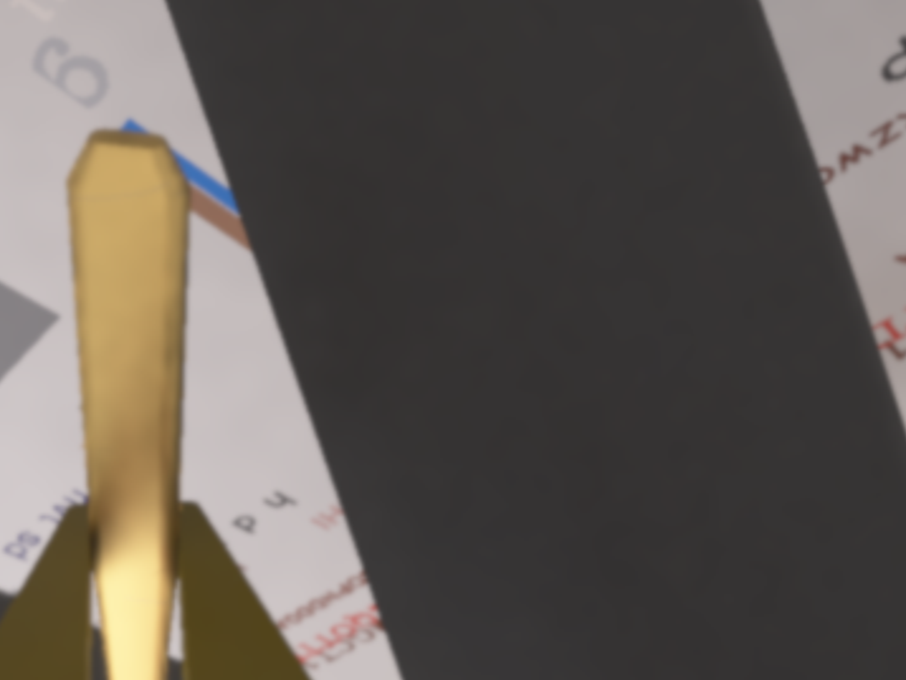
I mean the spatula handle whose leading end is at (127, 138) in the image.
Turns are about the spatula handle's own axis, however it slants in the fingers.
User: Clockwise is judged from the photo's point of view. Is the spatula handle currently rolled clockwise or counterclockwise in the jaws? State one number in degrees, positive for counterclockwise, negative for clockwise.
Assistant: -16
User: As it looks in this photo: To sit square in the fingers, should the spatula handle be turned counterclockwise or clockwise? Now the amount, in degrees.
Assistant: counterclockwise, 16°
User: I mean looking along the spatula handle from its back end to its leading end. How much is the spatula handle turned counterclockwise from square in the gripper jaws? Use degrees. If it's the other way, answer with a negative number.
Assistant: 16
